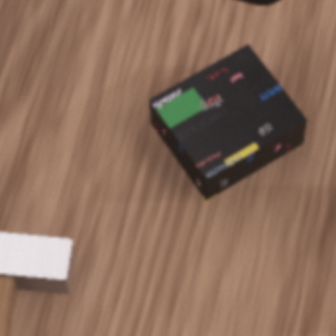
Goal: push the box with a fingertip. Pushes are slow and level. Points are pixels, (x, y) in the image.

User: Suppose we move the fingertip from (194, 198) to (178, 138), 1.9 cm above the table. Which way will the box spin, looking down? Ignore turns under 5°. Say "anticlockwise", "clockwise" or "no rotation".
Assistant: clockwise
